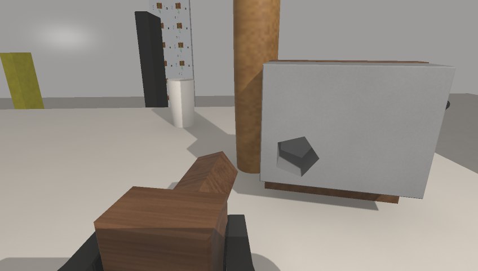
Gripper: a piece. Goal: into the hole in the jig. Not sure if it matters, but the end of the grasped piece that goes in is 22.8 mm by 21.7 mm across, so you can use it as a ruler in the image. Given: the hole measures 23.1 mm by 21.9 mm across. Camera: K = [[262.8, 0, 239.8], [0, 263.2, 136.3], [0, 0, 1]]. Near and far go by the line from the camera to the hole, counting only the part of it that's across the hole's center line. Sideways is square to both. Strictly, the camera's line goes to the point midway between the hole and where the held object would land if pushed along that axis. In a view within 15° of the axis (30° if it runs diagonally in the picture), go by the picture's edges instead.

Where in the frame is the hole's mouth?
[295, 156]
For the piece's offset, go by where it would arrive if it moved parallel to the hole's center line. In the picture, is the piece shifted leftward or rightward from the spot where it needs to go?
It's shifted leftward.
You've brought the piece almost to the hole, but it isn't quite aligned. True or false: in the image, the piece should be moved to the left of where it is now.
False
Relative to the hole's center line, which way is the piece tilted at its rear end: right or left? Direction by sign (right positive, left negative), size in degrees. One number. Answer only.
4
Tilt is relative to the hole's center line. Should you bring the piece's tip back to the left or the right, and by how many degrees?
The right, 4°
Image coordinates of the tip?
[216, 170]
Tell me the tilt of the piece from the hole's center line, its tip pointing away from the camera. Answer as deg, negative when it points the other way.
2
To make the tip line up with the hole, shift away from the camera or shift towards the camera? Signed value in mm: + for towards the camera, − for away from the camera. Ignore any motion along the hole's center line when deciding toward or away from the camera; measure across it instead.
22
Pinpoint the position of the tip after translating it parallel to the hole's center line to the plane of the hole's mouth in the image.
[221, 163]
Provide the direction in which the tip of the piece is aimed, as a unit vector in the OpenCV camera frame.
[0.16, -0.31, 0.94]
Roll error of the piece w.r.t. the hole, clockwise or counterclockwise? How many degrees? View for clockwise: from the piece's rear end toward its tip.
0°
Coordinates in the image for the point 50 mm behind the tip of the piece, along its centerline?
[183, 229]
